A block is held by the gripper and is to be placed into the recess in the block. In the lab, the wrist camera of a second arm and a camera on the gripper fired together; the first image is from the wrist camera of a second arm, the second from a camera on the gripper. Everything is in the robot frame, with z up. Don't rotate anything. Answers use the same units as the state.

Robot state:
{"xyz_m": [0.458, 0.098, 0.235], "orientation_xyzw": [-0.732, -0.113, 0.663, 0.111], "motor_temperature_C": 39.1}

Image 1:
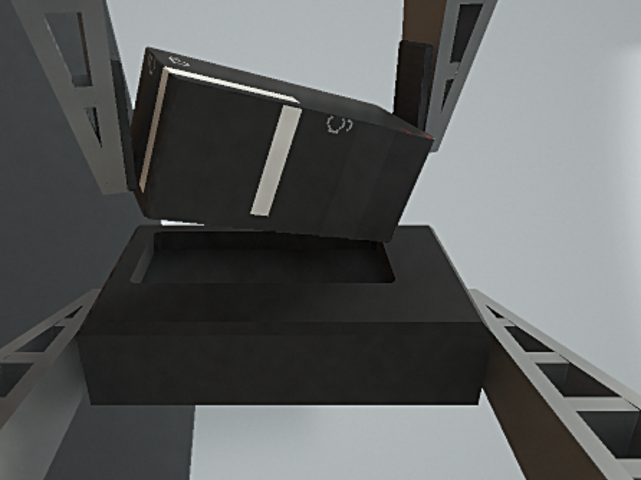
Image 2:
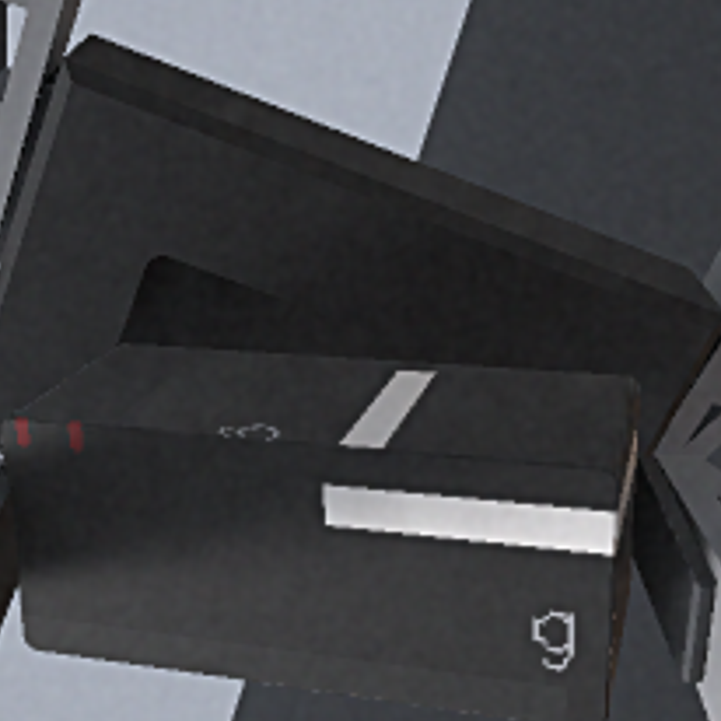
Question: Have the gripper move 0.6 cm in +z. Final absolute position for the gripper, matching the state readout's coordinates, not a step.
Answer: [0.458, 0.098, 0.241]
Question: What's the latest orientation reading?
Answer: [-0.732, -0.113, 0.663, 0.111]
